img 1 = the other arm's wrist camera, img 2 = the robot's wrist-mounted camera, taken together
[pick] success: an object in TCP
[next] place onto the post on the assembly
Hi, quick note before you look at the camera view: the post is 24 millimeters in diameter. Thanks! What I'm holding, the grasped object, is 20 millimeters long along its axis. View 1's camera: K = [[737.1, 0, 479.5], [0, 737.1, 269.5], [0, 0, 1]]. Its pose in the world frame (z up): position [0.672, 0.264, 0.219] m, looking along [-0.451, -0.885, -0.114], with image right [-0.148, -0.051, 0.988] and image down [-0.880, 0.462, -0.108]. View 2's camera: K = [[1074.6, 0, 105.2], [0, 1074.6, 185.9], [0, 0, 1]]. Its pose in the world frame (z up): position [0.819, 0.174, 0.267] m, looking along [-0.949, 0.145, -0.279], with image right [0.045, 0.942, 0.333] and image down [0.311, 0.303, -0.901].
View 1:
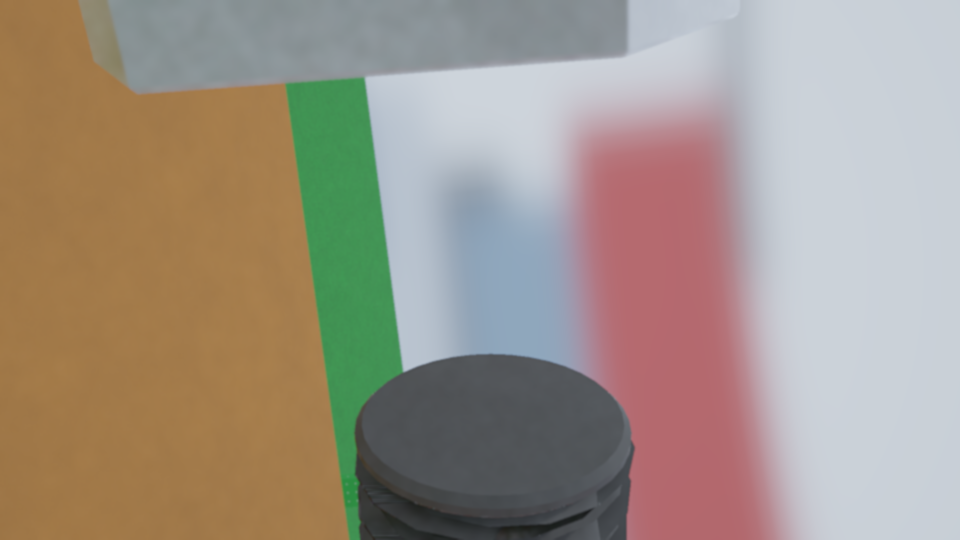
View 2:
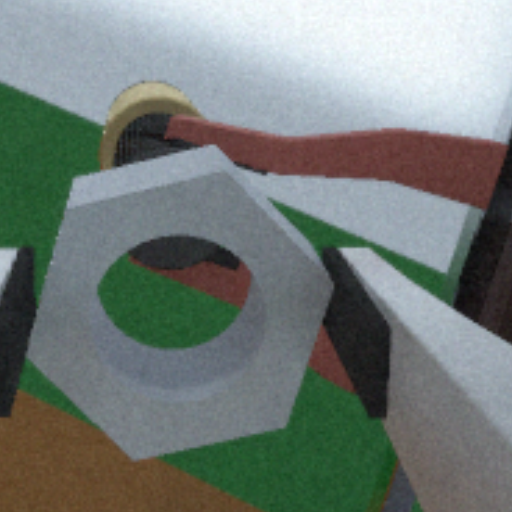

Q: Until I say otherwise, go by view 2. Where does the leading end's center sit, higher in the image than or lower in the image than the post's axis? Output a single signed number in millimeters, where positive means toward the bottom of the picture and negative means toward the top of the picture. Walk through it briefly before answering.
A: Leading end at (172, 276), post at (170, 210)
Gap along the axis ≈ 29.9 mm
Pushed straight on, it lands at (166, 240)
Its miss has a component of 30.2 px toward the bottom of the picture
Scale that way ≈ 5.32 px/mm
Offset = 30.2 / 5.32 = 5.7 mm
Answer: 5.7
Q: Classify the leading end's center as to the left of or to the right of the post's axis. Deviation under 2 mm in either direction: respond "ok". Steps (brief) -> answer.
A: Leading end at (172, 276), post at (170, 210)
Gap along the axis ≈ 29.9 mm
Pushed straight on, it lands at (166, 240)
Its miss has a component of 3.8 px to the left
Scale that way ≈ 5.41 px/mm
Offset = 3.8 / 5.41 = 0.7 mm
Answer: ok
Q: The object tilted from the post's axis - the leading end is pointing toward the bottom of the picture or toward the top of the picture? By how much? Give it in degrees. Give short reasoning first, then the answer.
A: Leading end at (172, 276)
20 mm back along its center line: (178, 319)
If it were straight, that would be at (178, 308)
The difference has a component of 10.5 px toward the bottom of the picture
At about 6.97 px/mm, that's 10.5 / 6.97 = 1.5 mm
Its tail end leans asin(1.5 / 20) = 4° that way, so its leading end points toward the top of the picture
Answer: up, 4°
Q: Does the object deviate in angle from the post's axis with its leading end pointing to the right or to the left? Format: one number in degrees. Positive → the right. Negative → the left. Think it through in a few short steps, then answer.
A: Leading end at (172, 276)
20 mm back along its center line: (178, 319)
If it were straight, that would be at (178, 308)
The difference has a component of 0.2 px to the left
At about 7.17 px/mm, that's 0.2 / 7.17 = 0.0 mm
Its tail end leans asin(0.0 / 20) = 0° that way
Answer: 0
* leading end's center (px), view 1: (413, 41)
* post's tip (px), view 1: (492, 412)
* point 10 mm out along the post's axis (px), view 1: (493, 303)
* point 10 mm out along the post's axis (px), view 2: (172, 219)
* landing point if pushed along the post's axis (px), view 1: (424, 418)
